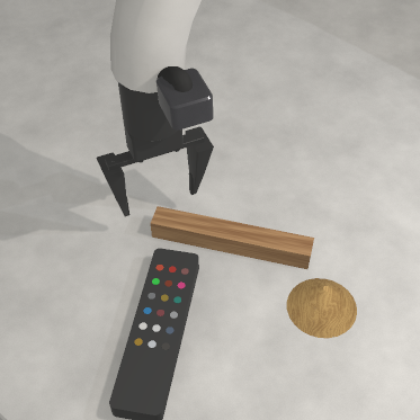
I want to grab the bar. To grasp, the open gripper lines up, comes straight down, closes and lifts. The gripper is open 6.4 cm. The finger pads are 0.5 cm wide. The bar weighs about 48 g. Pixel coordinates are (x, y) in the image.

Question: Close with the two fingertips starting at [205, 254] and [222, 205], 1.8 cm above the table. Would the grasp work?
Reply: Yes
